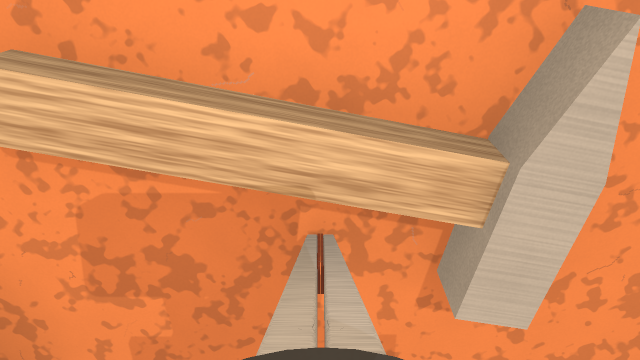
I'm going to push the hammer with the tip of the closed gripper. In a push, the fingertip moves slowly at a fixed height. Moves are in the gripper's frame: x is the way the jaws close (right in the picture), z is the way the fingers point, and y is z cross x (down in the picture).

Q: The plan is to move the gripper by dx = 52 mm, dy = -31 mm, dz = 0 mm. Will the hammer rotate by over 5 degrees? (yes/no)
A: yes

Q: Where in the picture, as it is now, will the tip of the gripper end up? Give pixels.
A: (488, 161)
